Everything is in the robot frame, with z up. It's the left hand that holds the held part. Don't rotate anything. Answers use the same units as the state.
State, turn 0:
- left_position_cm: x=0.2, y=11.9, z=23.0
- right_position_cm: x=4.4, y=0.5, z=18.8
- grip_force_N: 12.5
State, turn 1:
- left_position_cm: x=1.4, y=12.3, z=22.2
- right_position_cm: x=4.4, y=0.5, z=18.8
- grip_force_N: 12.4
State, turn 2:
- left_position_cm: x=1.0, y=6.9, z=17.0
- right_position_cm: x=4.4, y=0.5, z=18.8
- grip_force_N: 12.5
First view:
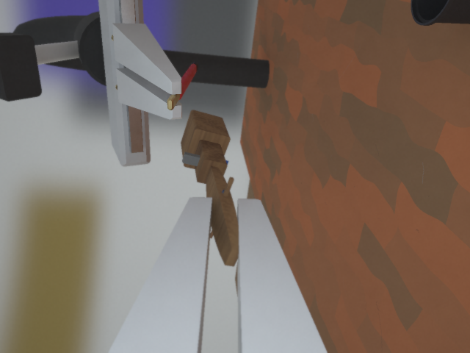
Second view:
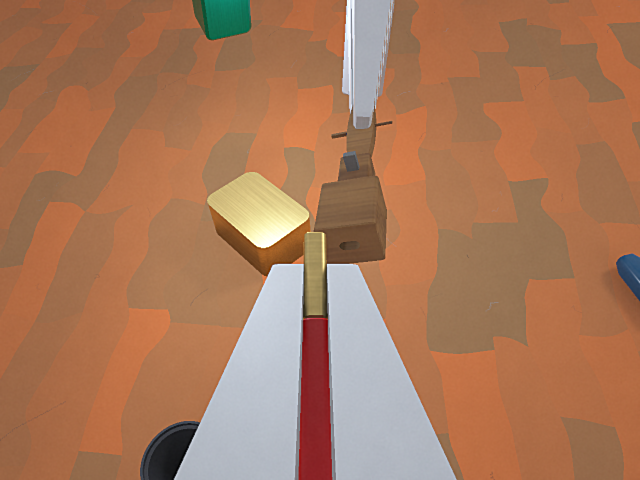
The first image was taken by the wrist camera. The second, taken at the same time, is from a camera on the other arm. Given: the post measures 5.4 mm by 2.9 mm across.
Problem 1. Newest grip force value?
12.5 N
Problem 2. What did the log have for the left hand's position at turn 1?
x=1.4, y=12.3, z=22.2
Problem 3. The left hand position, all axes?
x=1.0, y=6.9, z=17.0
